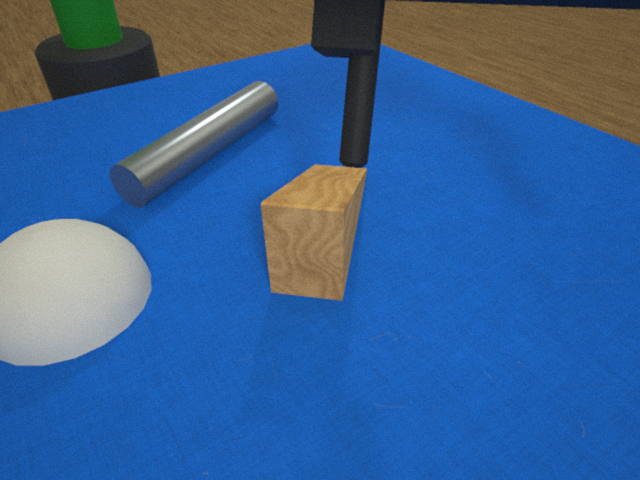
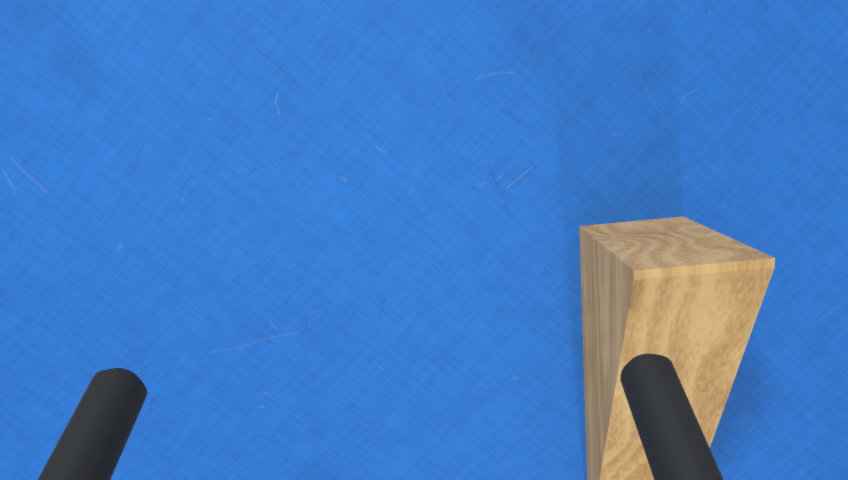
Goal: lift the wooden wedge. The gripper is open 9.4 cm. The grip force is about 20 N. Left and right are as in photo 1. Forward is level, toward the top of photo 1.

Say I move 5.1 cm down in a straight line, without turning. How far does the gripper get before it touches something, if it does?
About 1.5 cm
